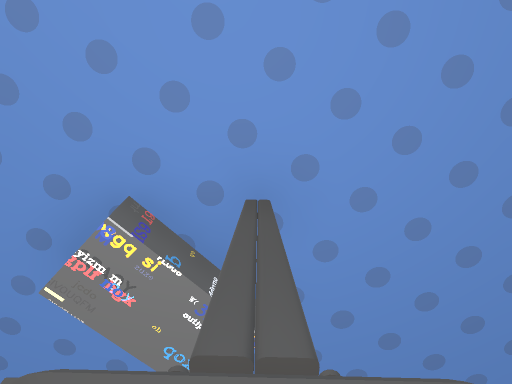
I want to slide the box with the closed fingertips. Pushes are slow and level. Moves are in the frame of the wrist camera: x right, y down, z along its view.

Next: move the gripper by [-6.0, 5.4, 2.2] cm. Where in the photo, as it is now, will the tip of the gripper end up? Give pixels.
[162, 293]

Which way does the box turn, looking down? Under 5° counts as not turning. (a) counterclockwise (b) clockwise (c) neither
c

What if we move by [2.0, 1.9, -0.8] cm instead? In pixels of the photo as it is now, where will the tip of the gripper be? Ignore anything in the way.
[294, 245]
